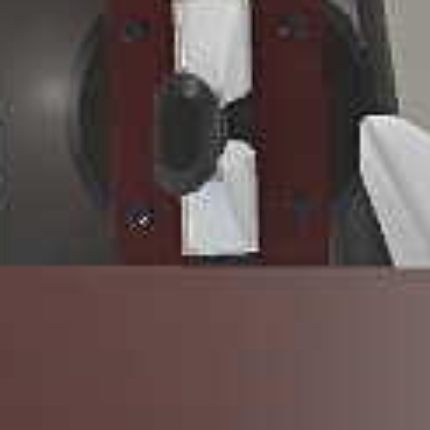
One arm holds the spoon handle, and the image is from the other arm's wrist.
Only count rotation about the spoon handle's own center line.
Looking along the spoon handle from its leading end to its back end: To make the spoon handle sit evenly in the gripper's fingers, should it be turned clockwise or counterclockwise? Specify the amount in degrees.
Counterclockwise, 5°

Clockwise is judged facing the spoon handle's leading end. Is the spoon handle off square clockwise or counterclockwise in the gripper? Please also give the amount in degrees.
Clockwise, 5°

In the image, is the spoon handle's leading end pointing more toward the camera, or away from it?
Toward

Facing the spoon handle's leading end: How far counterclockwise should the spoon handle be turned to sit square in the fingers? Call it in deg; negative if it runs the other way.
5
